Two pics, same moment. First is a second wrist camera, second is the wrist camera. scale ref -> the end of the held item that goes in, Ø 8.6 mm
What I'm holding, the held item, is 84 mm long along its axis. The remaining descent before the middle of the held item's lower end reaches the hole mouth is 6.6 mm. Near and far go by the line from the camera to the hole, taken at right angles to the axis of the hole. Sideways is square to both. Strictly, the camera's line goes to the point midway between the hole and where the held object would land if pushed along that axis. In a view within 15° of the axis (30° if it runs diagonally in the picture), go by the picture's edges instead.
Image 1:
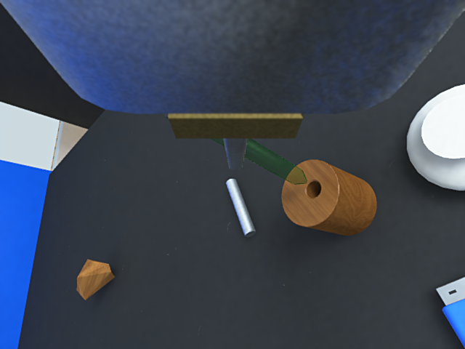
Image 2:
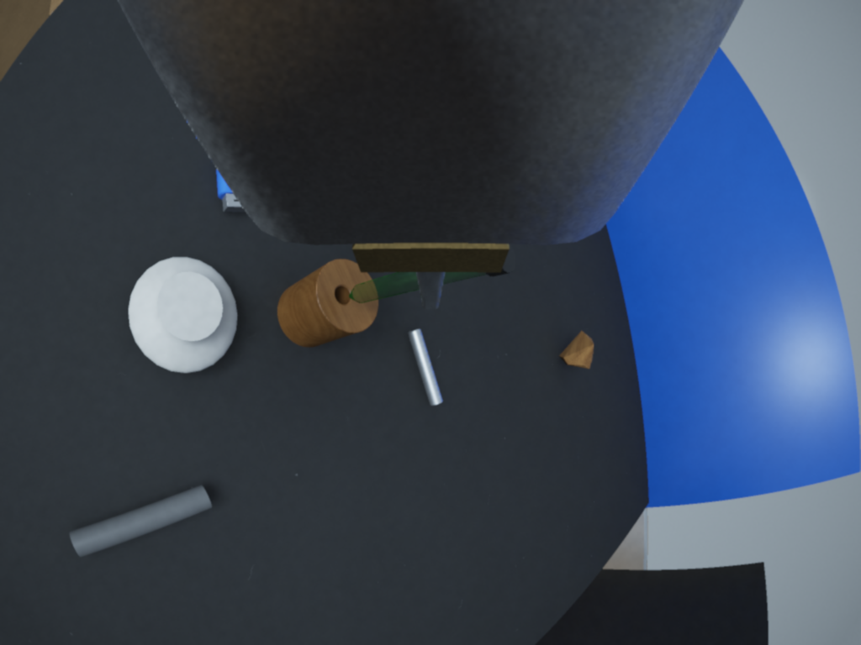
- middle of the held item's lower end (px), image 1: (305, 181)
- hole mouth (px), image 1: (312, 189)
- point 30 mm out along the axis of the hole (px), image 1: (276, 176)
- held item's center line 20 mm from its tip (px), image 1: (281, 167)
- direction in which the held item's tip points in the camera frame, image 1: [0.71, 0.36, 0.60]
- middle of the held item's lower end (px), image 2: (350, 296)
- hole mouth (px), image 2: (343, 294)
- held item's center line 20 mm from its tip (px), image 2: (377, 289)
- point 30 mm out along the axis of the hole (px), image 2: (384, 275)
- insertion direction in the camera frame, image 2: [-0.73, 0.24, 0.64]
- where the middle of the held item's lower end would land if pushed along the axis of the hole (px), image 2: (342, 299)
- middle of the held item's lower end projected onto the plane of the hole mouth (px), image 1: (312, 184)

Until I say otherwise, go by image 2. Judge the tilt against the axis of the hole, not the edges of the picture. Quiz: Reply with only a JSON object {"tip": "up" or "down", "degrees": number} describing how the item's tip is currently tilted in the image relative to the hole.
{"tip": "up", "degrees": 5}

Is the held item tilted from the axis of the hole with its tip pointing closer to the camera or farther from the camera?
farther

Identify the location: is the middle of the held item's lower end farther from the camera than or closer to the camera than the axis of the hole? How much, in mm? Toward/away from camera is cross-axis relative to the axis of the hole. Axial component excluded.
1.7 mm closer

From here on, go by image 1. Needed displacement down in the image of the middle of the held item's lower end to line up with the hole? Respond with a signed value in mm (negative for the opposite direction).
2.4

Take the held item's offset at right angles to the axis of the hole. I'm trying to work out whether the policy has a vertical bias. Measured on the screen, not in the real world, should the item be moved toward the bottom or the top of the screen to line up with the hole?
Bottom
